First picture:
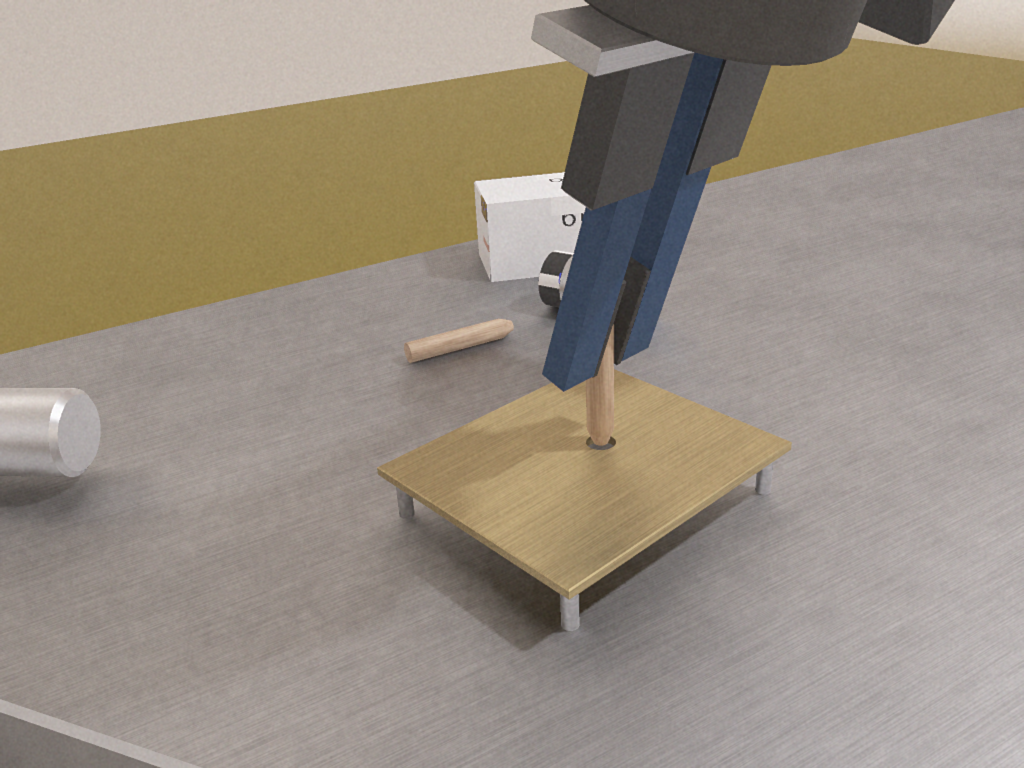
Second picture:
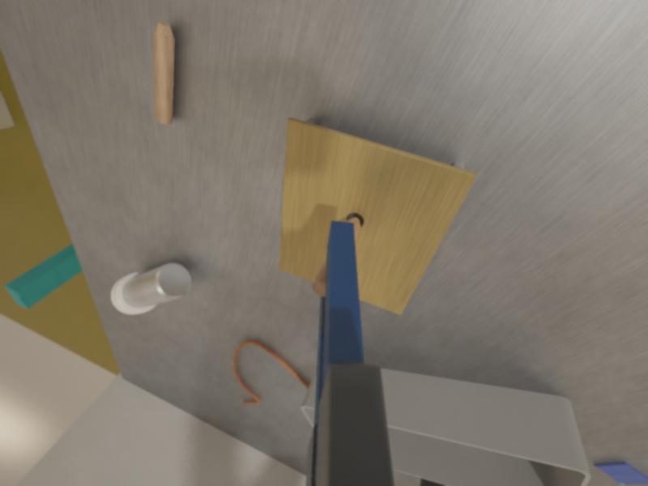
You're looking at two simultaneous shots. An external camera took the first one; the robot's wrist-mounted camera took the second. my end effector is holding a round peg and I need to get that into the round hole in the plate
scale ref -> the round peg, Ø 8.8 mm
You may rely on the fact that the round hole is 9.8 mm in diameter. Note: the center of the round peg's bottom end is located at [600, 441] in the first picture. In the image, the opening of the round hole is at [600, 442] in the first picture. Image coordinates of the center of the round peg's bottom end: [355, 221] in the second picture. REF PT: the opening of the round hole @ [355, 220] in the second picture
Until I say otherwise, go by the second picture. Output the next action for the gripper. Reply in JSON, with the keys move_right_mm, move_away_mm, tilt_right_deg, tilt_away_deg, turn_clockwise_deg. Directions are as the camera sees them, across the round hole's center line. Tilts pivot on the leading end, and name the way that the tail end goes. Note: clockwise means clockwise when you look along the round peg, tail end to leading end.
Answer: {"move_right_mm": 0.0, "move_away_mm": -0.1, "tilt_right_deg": 0, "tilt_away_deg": -1, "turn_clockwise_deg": 0}
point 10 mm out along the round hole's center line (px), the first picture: [600, 415]
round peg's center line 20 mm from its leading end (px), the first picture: [599, 387]
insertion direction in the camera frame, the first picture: [0.05, 0.88, 0.47]
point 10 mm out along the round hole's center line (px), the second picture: [349, 231]
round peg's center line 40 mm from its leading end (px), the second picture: [329, 272]
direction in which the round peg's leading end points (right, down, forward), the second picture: [0.31, -0.60, 0.73]
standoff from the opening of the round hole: 0.2 mm
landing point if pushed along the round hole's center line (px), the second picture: [355, 220]
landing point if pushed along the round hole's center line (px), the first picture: [600, 442]
